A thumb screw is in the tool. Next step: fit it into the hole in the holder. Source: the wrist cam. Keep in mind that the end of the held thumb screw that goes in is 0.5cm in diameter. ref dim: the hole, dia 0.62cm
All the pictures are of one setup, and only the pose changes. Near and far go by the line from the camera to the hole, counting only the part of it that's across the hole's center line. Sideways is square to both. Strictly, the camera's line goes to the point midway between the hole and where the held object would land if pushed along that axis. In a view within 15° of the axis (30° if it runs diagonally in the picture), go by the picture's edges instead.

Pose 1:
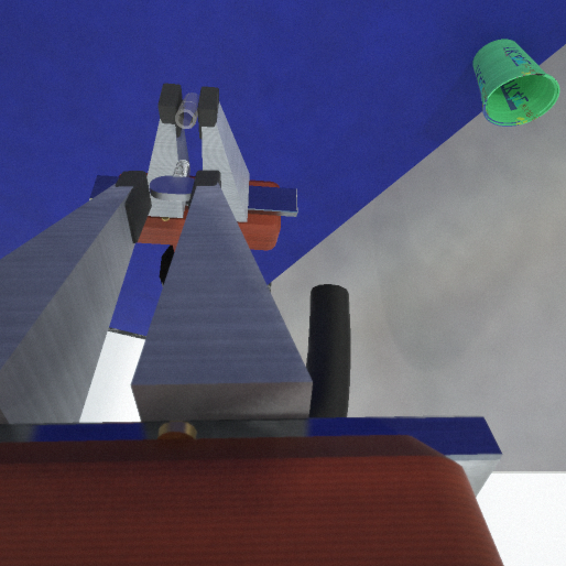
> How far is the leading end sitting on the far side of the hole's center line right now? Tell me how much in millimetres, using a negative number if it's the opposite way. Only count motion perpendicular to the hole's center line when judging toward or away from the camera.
10.2
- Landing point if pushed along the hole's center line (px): (190, 144)

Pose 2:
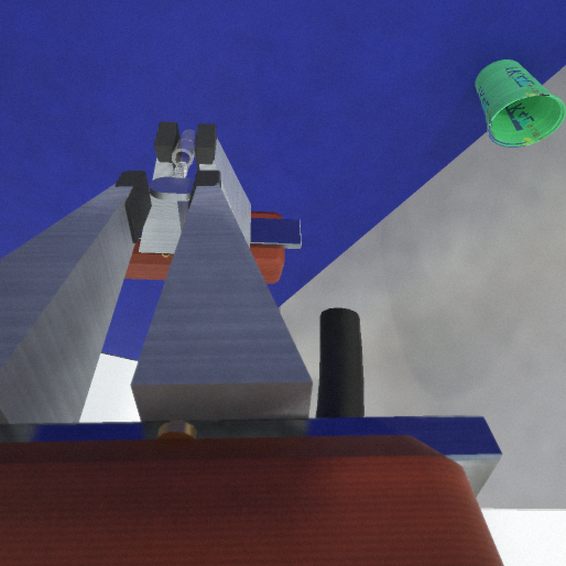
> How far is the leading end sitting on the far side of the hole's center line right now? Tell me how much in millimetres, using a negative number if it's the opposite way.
-0.7
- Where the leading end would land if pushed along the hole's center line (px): (185, 158)

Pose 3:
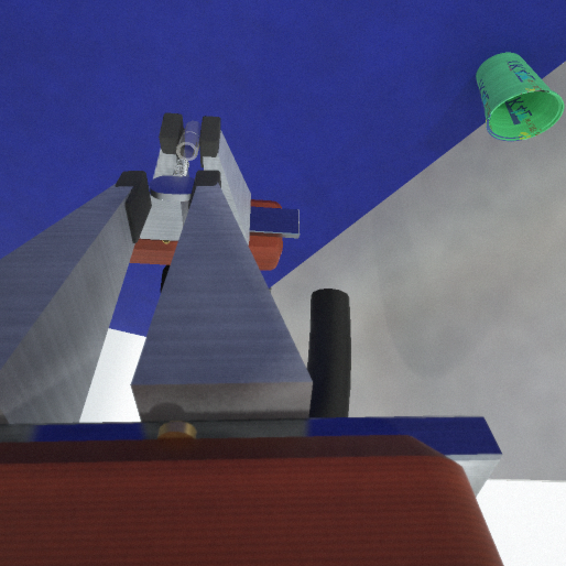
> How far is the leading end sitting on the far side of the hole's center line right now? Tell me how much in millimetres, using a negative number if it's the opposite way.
0.0
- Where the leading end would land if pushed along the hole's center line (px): (187, 151)
